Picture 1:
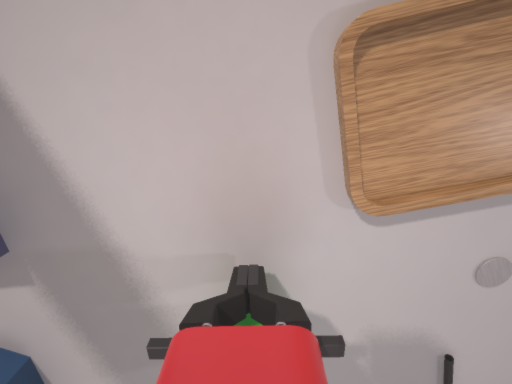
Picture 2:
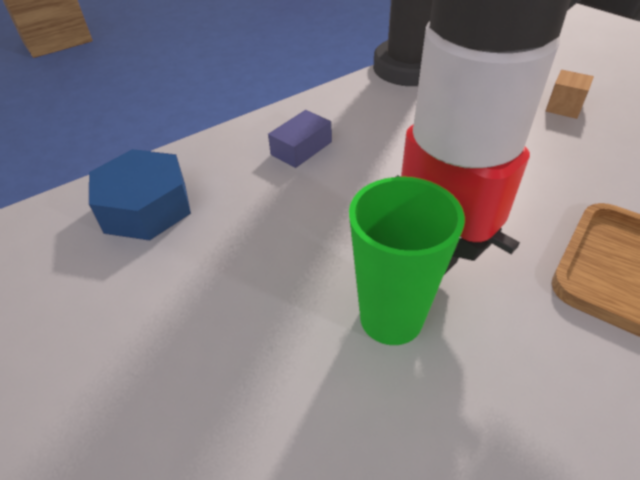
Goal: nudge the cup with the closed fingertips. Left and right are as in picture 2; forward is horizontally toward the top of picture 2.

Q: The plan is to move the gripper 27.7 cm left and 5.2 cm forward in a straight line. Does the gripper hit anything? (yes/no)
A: yes
